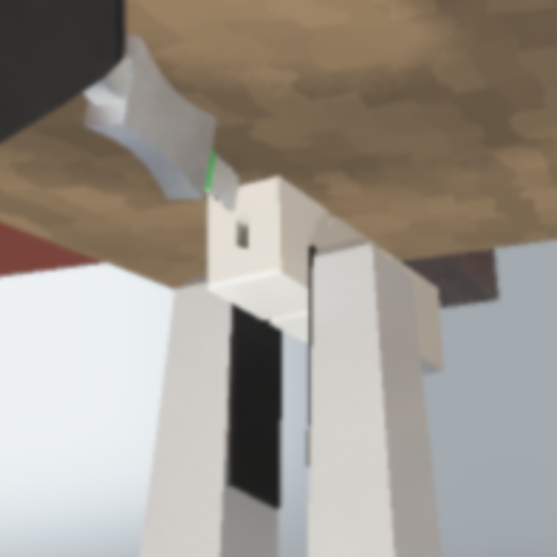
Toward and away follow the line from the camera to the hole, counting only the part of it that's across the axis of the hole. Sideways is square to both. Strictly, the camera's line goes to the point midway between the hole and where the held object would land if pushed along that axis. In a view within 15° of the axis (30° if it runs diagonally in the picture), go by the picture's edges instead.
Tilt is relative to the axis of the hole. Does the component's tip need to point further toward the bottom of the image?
No

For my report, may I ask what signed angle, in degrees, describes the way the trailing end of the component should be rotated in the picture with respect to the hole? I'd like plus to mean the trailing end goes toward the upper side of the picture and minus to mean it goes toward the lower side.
-5°

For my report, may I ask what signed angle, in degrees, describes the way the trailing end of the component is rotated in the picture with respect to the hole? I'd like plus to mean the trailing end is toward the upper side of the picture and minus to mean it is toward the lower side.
+5°

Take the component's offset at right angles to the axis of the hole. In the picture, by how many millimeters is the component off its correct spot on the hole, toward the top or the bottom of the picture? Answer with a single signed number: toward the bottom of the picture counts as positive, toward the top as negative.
-2.4 mm

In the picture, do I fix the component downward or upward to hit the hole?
Fix it downward in the picture.

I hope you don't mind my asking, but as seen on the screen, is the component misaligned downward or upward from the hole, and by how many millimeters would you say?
Upward, 2.4 mm

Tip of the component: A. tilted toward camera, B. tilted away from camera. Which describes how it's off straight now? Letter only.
B

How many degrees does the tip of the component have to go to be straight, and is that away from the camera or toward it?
7°, toward the camera

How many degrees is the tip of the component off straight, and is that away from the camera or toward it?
7°, away from the camera

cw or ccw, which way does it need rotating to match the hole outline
ccw

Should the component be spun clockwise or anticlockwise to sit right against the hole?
anticlockwise
